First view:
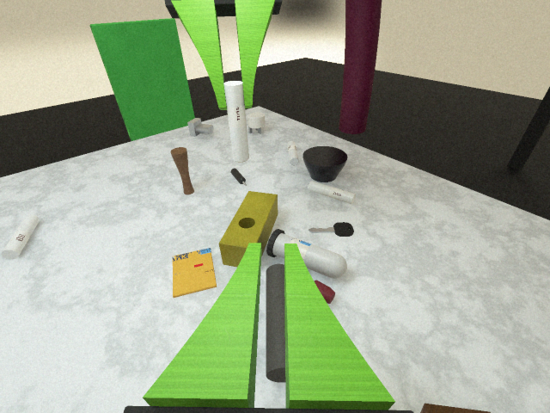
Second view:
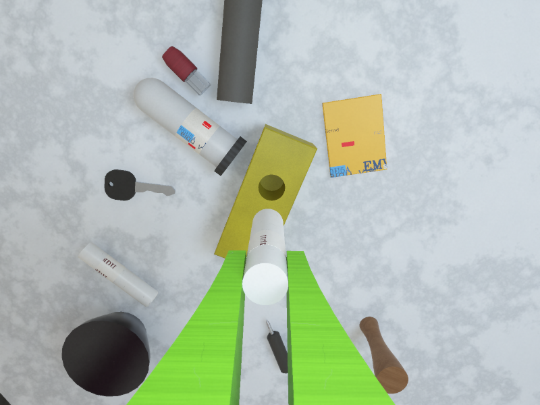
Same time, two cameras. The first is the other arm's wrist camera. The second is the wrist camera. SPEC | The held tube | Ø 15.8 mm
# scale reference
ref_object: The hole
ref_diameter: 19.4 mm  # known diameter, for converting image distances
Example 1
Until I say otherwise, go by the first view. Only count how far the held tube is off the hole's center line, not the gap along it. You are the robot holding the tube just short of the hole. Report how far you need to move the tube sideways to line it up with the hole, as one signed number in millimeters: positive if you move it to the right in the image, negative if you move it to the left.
-1.7 mm
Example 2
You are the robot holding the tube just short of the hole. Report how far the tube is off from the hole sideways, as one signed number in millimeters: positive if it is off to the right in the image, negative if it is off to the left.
+1.7 mm
